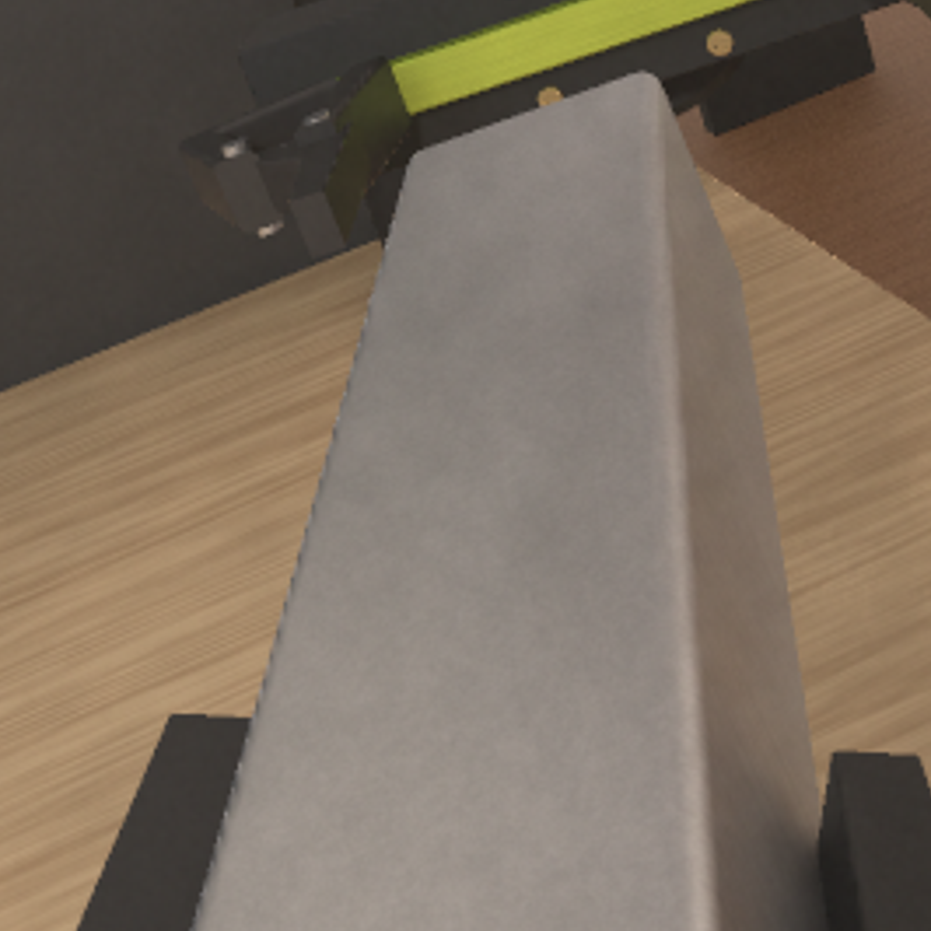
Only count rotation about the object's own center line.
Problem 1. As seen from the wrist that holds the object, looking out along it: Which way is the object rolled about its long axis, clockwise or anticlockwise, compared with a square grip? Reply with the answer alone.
Anticlockwise
